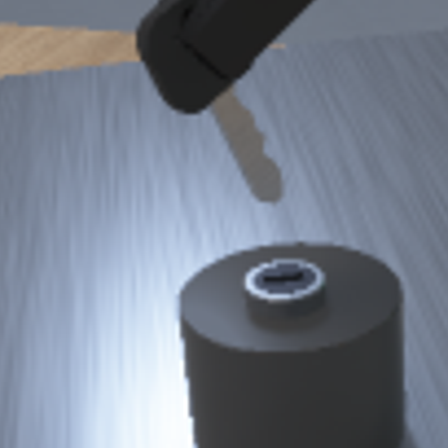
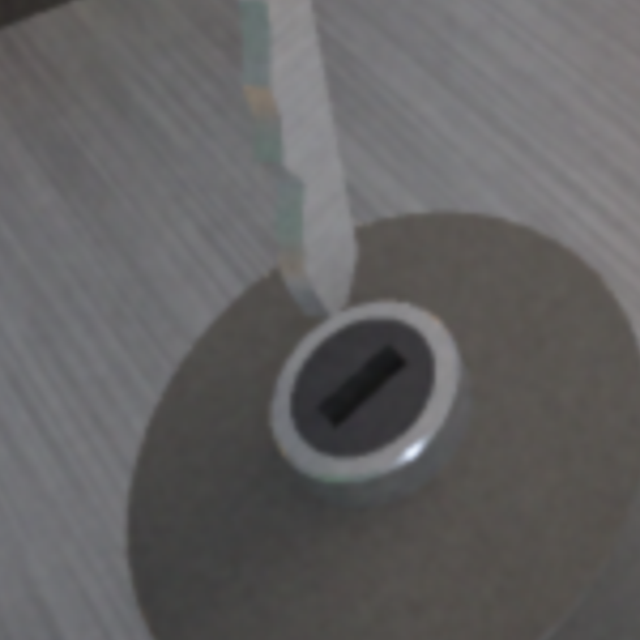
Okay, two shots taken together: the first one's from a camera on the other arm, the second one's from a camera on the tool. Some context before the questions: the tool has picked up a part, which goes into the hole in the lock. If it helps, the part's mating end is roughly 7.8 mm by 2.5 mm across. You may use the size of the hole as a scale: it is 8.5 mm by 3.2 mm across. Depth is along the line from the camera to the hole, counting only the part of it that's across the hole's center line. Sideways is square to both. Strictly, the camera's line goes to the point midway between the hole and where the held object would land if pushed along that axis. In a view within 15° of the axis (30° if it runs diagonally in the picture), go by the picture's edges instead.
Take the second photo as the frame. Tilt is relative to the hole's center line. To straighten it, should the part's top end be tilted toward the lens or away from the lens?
Toward the lens, 16 degrees.

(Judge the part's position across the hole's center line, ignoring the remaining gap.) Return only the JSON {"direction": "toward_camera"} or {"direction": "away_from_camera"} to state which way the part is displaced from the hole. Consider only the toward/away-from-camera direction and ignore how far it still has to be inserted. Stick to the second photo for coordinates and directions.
{"direction": "toward_camera"}

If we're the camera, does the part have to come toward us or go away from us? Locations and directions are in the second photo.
away from us

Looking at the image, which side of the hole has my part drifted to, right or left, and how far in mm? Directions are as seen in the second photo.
Right, 0.8 mm

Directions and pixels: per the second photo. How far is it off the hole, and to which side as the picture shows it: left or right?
0.8 mm to the right

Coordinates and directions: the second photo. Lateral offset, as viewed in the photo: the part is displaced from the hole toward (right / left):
Right

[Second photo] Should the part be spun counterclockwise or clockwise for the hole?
Clockwise

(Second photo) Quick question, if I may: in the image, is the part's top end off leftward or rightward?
It is off 17° rightward.

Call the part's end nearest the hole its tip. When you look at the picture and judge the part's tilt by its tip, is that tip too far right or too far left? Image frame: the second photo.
The tip is too far left.
